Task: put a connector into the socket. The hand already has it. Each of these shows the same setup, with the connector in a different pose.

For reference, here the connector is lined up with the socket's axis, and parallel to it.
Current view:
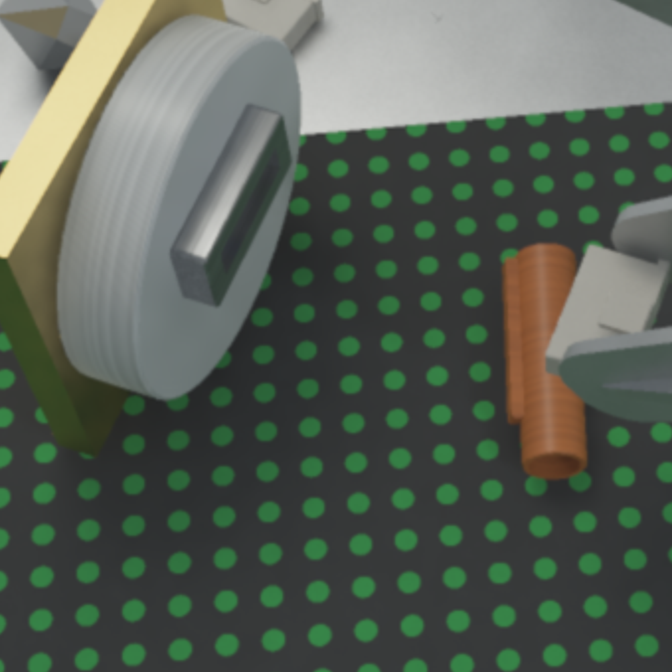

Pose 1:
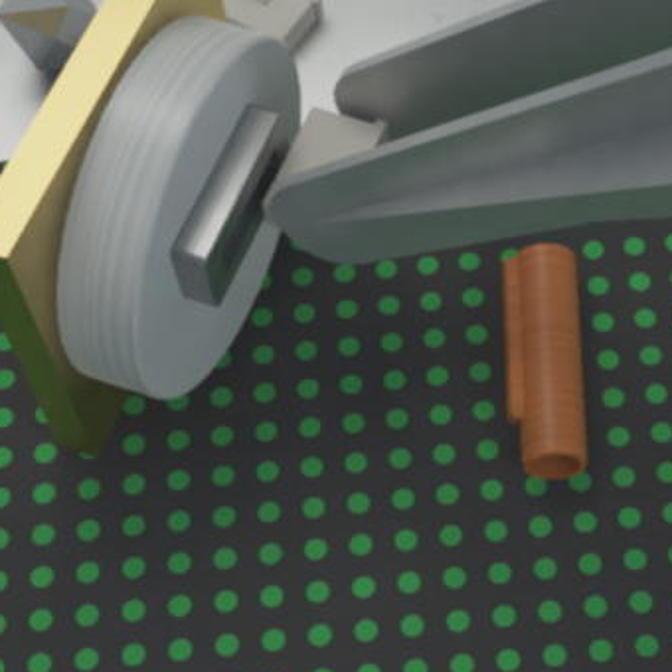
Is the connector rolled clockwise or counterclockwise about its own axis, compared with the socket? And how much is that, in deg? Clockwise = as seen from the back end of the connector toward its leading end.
3 degrees clockwise
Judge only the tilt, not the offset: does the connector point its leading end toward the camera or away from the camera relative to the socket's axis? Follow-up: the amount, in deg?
0 degrees
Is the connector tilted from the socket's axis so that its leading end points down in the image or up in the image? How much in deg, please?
0 degrees

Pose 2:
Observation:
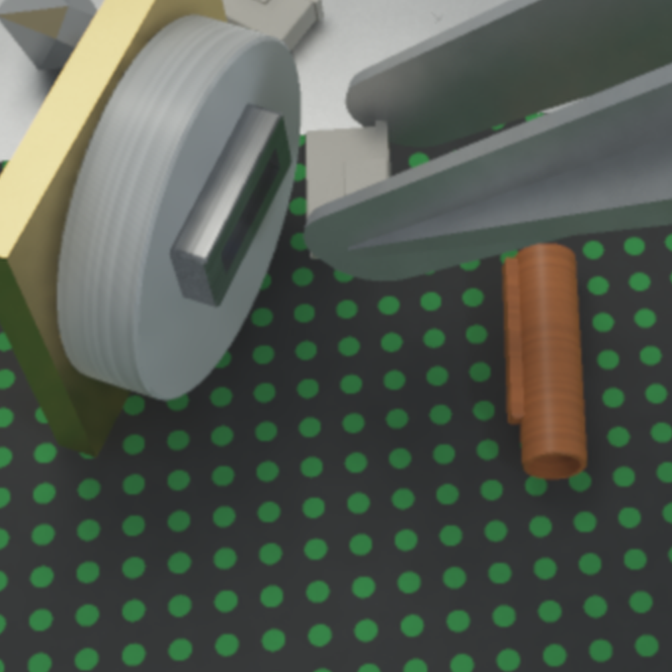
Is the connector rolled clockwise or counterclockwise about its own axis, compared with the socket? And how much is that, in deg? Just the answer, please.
0 degrees
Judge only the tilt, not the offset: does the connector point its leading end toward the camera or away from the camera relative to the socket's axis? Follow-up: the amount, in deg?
12 degrees toward
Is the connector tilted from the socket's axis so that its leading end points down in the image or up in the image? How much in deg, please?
21 degrees down

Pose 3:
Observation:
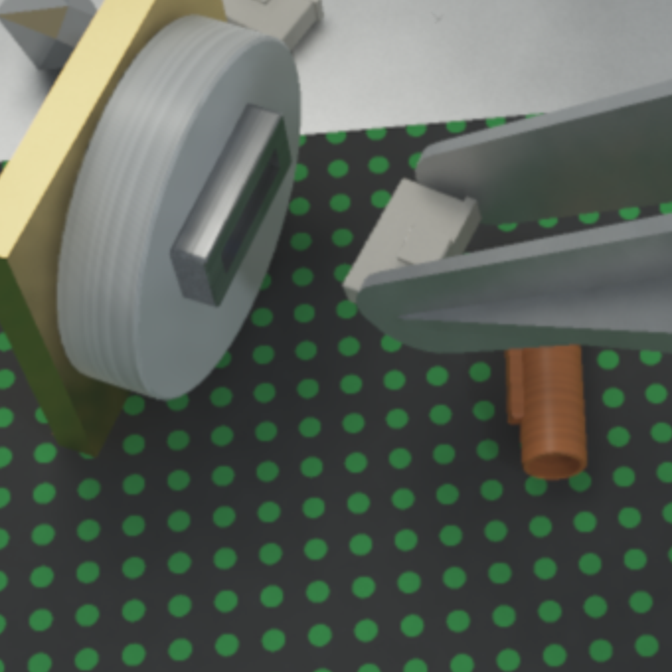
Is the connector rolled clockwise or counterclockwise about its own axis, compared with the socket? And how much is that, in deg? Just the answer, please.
5 degrees counterclockwise
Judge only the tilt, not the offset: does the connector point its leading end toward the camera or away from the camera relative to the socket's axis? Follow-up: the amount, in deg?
6 degrees away
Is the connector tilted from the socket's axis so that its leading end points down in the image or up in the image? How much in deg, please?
4 degrees up

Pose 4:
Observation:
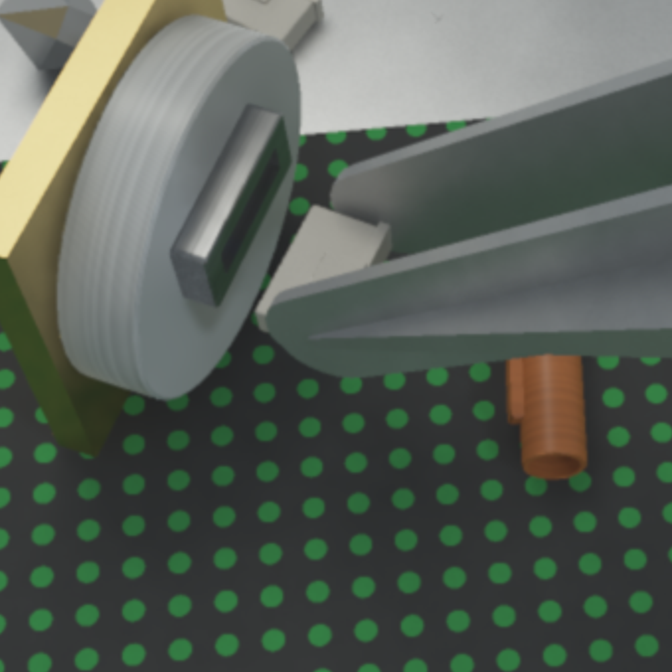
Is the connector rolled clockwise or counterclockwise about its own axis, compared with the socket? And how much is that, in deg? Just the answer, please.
0 degrees
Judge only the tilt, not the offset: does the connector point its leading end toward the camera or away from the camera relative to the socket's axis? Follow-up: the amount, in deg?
1 degree away
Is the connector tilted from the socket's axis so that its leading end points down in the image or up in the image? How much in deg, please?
2 degrees up

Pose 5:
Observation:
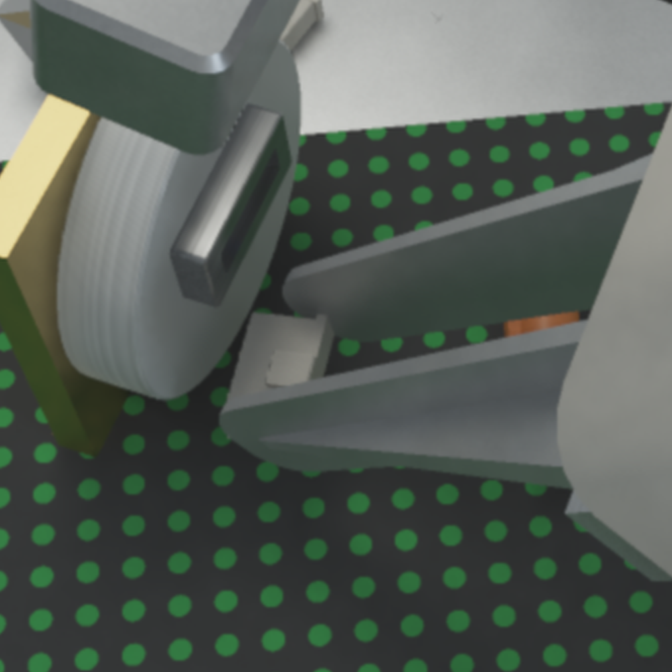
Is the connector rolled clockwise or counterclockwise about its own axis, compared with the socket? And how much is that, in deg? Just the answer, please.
0 degrees
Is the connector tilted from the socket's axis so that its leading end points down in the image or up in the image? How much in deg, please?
11 degrees down

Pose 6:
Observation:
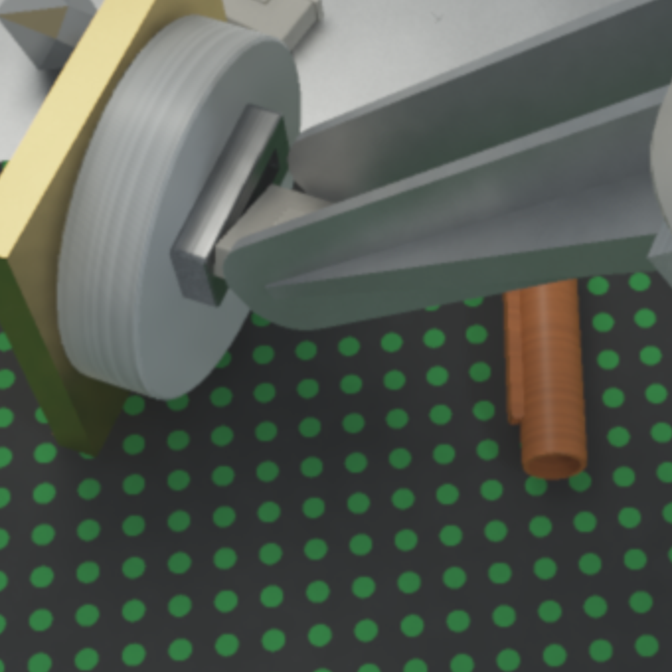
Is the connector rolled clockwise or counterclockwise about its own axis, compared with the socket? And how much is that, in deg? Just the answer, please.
28 degrees clockwise
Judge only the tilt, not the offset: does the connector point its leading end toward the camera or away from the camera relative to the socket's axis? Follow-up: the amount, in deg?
0 degrees
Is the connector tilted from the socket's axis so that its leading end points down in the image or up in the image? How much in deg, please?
0 degrees

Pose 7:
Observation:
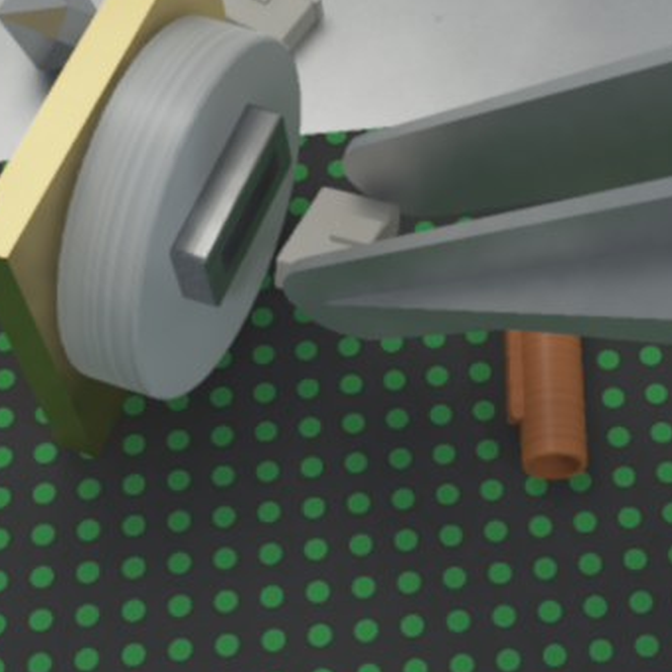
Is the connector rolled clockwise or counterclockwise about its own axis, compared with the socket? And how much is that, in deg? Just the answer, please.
23 degrees clockwise
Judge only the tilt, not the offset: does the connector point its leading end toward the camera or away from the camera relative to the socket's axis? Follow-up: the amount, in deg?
2 degrees toward
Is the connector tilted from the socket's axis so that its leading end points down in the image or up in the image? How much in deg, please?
3 degrees down
